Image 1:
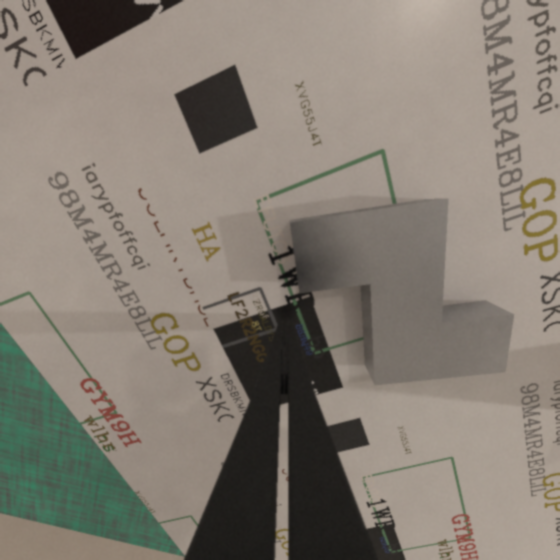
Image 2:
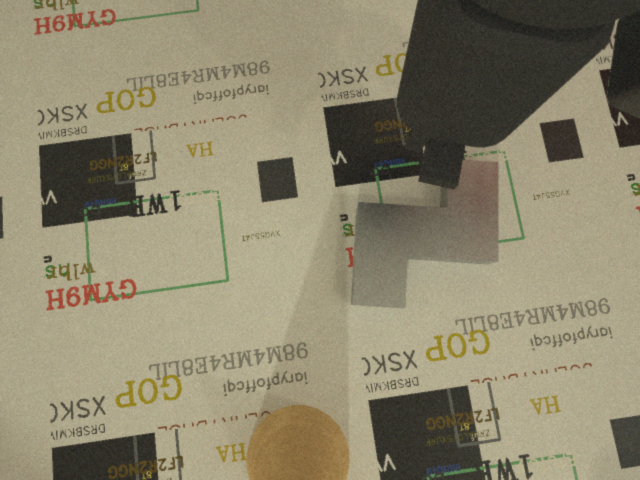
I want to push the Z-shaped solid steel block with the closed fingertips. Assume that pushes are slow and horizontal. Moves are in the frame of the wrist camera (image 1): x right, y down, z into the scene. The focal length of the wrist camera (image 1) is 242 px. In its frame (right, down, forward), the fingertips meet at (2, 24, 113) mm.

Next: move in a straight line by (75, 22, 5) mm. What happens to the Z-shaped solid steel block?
It slides, and turns counterclockwise by about 30° (seen from above).

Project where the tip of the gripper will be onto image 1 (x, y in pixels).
(440, 374)

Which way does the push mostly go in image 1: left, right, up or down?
right

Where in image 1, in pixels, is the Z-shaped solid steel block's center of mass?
(398, 297)

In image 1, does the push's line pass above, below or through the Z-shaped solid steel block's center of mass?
Below it

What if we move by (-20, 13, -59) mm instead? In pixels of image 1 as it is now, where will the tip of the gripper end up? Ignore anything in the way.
(197, 449)
